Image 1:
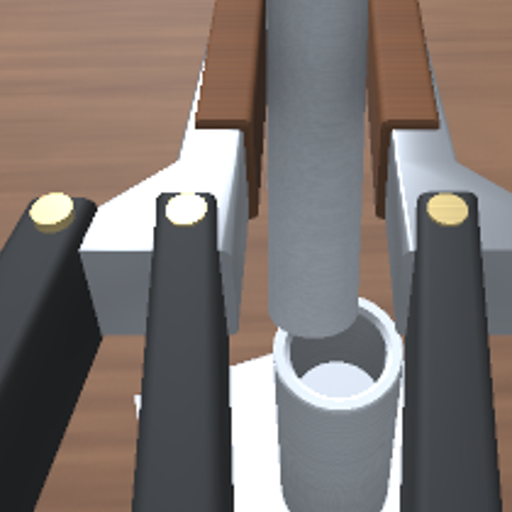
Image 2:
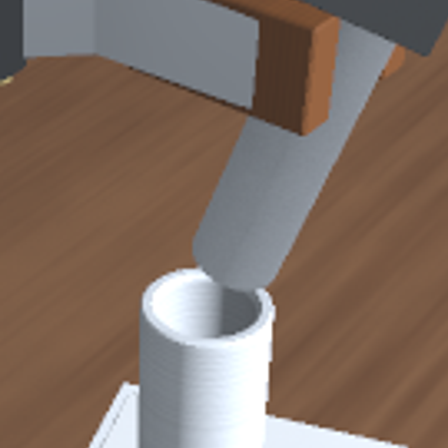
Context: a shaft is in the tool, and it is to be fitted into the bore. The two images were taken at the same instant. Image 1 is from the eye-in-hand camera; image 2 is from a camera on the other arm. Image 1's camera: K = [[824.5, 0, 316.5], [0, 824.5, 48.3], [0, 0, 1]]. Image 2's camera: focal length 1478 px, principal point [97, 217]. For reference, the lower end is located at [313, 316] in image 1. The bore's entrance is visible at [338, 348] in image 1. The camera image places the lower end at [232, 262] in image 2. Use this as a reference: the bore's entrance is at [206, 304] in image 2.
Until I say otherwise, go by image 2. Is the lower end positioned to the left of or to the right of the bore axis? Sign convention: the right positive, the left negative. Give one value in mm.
4.3

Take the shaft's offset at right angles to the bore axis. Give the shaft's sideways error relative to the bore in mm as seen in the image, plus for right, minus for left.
+4.3 mm

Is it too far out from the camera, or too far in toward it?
Too far out from the camera, 3.0 mm.

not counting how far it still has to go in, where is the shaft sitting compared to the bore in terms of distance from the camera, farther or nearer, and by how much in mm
farther, 3.0 mm

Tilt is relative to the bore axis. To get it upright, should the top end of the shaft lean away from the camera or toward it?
away

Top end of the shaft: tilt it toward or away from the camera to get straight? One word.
away

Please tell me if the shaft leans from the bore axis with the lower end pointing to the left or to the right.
left

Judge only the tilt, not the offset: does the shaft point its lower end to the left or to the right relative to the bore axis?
left
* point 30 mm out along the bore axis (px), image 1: [341, 250]
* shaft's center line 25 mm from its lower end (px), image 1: [314, 198]
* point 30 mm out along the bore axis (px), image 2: [213, 168]
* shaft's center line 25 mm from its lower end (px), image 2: [276, 169]
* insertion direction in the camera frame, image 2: [0.00, 0.84, 0.54]
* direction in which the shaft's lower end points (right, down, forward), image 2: [-0.25, 0.67, 0.69]
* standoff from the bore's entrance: 7.8 mm
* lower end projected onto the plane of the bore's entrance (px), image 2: [230, 296]
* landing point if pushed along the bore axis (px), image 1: [313, 339]
